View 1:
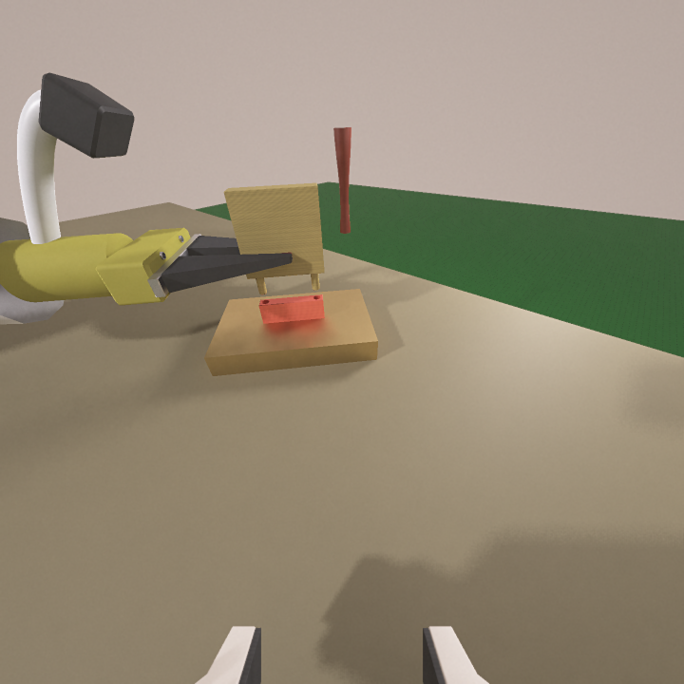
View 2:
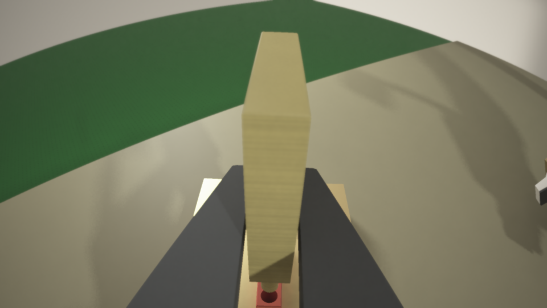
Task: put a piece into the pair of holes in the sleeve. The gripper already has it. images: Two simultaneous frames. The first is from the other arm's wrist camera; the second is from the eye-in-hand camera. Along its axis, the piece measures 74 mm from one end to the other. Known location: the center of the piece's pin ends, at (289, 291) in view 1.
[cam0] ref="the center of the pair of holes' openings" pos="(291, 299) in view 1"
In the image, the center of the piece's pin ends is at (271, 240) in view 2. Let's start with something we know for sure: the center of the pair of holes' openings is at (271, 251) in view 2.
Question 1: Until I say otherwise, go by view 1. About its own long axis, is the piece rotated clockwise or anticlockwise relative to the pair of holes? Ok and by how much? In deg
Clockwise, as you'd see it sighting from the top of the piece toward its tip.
0°
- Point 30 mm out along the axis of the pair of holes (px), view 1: (285, 264)
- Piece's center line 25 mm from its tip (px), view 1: (284, 261)
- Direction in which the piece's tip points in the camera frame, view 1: [0.04, 0.78, 0.62]
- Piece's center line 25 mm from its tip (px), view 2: (273, 196)
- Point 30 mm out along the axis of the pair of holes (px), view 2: (272, 202)
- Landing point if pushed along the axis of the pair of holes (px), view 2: (271, 251)
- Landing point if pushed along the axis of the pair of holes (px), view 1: (291, 299)
